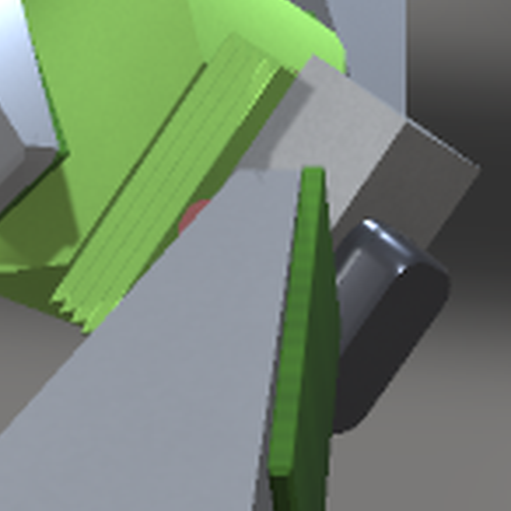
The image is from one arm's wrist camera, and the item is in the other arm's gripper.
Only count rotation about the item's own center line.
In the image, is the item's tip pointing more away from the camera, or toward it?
toward
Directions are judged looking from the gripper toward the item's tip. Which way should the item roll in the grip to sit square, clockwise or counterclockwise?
clockwise
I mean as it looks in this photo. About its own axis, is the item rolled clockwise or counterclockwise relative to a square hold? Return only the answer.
clockwise
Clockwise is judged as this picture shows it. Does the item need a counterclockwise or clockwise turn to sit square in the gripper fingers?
counterclockwise
